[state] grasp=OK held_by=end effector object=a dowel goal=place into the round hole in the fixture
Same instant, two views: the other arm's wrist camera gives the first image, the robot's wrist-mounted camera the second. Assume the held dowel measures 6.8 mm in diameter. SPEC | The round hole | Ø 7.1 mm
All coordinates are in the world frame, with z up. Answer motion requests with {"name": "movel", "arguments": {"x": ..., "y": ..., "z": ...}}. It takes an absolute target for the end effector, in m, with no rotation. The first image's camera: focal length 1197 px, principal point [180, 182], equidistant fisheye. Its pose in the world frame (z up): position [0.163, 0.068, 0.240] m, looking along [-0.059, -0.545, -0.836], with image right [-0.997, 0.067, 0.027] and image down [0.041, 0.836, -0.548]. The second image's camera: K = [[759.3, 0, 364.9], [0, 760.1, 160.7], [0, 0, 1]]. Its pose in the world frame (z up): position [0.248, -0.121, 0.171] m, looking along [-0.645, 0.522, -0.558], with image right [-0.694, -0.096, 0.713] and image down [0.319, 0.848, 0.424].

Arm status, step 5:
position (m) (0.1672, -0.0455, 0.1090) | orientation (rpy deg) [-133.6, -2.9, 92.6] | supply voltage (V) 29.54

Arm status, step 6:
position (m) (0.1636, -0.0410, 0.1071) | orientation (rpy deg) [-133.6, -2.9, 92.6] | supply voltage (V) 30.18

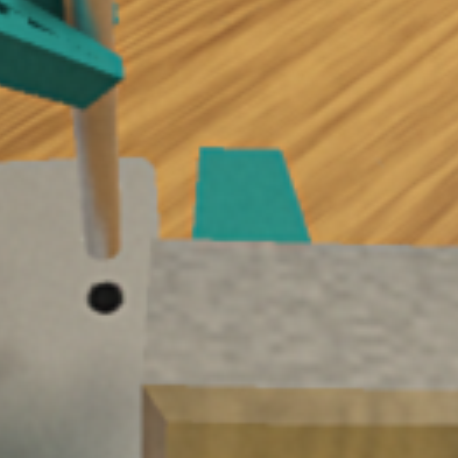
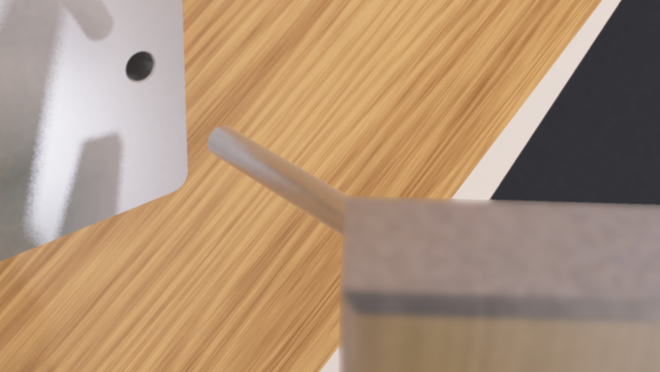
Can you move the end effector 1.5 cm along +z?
{"name": "movel", "arguments": {"x": 0.1636, "y": -0.0410, "z": 0.1221}}
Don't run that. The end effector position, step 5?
(0.1672, -0.0455, 0.1090)
